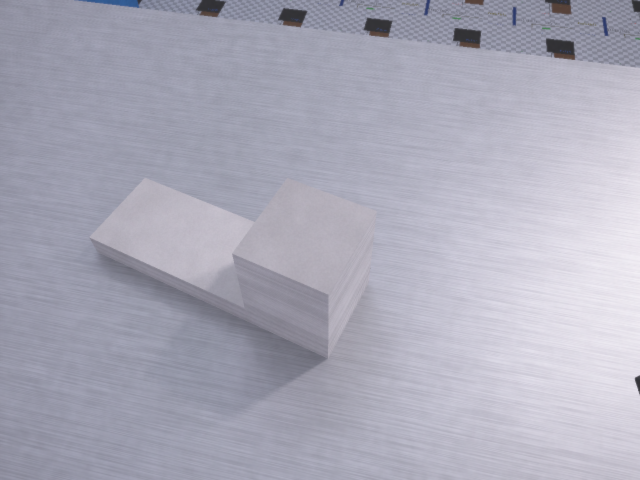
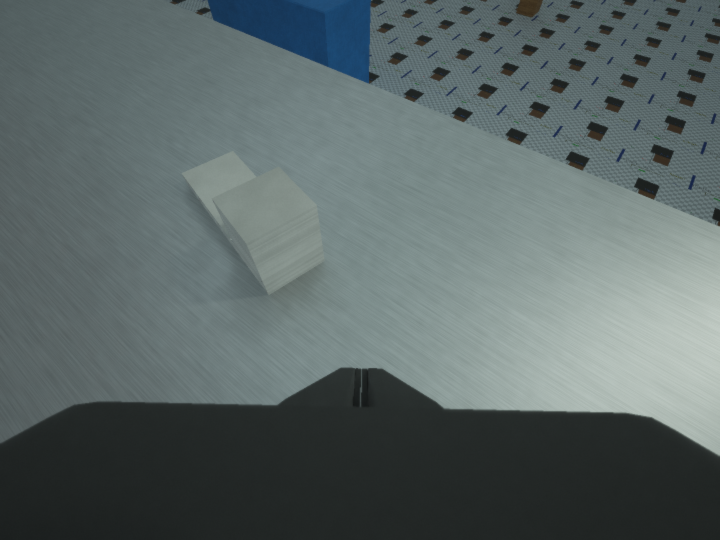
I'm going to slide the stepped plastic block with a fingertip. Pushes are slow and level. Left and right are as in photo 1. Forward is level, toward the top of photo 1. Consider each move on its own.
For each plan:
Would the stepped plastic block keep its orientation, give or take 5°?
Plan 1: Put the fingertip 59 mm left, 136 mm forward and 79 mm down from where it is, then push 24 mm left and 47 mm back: No
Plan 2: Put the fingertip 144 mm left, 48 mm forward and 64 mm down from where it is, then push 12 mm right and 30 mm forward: Yes
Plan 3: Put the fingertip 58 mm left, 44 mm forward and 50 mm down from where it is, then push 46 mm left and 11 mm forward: No
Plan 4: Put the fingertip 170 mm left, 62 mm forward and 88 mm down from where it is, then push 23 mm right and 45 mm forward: No
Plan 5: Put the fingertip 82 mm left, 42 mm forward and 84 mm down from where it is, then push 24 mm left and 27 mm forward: Yes
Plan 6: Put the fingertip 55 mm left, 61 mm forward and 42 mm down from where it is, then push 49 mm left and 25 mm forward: Yes
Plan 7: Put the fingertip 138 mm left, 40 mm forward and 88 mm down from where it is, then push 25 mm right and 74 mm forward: No
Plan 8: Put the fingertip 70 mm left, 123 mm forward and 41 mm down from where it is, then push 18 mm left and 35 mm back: No
